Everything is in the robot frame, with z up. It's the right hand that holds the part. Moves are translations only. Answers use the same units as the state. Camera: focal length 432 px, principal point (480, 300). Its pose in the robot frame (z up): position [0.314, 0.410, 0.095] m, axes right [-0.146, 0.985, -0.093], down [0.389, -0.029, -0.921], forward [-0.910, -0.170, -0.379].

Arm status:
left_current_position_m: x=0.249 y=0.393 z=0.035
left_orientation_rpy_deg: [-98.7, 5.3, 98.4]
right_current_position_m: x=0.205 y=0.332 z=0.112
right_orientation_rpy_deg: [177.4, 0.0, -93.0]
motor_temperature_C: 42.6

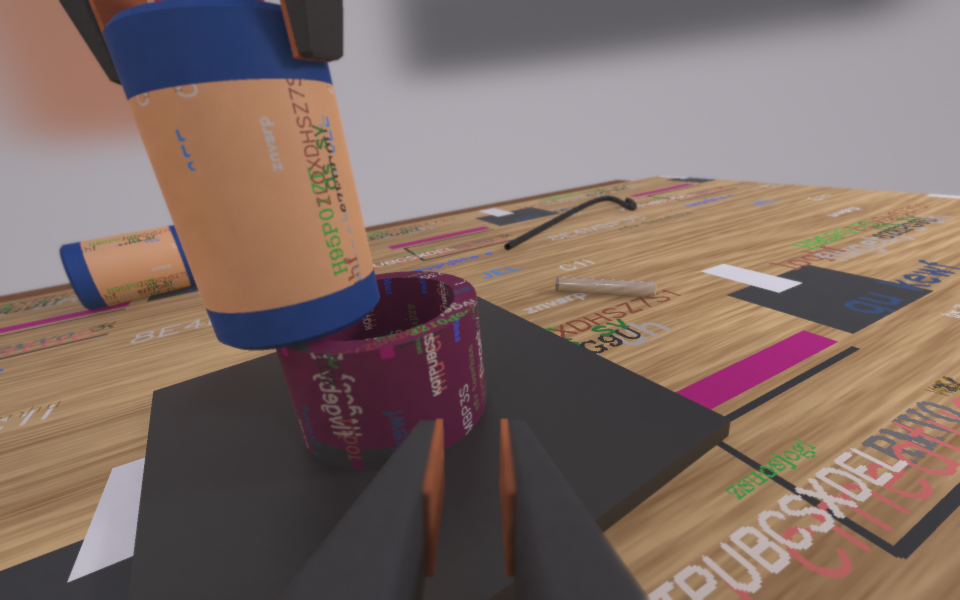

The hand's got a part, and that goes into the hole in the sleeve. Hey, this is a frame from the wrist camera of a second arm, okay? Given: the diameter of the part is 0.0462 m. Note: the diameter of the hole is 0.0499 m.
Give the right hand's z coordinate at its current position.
0.112 m
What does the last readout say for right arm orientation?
[177.4, 0.0, -93.0]
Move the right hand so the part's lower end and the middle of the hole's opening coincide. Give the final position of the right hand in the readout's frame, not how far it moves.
x=0.193 y=0.351 z=0.111
